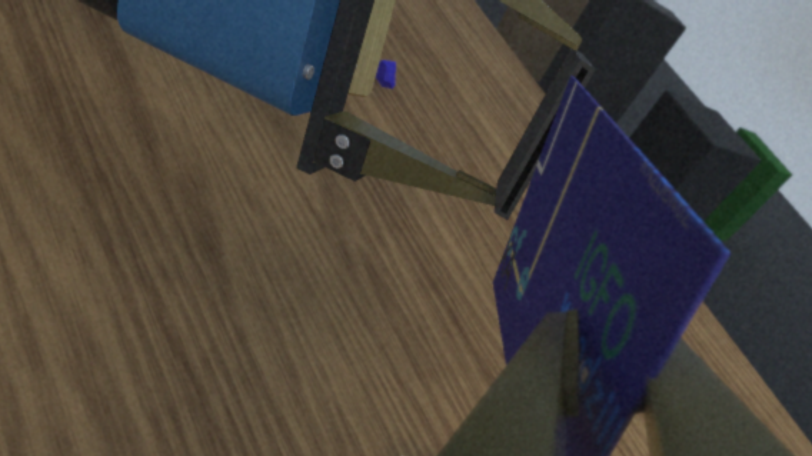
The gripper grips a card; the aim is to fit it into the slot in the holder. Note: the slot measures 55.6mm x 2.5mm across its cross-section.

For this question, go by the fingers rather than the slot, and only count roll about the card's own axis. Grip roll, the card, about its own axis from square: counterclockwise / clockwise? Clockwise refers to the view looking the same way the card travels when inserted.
Clockwise
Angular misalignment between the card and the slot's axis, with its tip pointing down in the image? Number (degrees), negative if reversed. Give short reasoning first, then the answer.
Tip at (529, 188)
50 mm back along its center line: (566, 293)
If it were straight, that would be at (533, 279)
The difference has a component of 16.8 px down in the image
At about 5.23 px/mm, that's 16.8 / 5.23 = 3.2 mm
Its rear end leans asin(3.2 / 50) = 4° that way, so its tip points up in the image
=> -4
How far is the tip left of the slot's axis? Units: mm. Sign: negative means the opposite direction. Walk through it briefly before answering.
Tip at (529, 188), slot at (541, 144)
Gap along the axis ≈ 65.1 mm
Pushed straight in, it lands at (527, 128)
Its miss has a component of 13.7 px left
Scale that way ≈ 2.97 px/mm
Offset = 13.7 / 2.97 = 4.6 mm
=> 4.6
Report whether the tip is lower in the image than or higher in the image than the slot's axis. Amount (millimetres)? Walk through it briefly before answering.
Tip at (529, 188), slot at (541, 144)
Gap along the axis ≈ 65.1 mm
Pushed straight in, it lands at (527, 128)
Its miss has a component of 16.5 px up in the image
Scale that way ≈ 3.08 px/mm
Offset = 16.5 / 3.08 = 5.4 mm
=> 5.4 mm higher
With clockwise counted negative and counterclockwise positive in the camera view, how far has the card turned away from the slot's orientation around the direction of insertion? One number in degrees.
+9°
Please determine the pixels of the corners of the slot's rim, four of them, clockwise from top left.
(582, 66), (588, 71), (505, 214), (499, 211)
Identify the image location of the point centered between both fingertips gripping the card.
(599, 319)
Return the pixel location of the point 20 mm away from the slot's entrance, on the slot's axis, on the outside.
(543, 160)
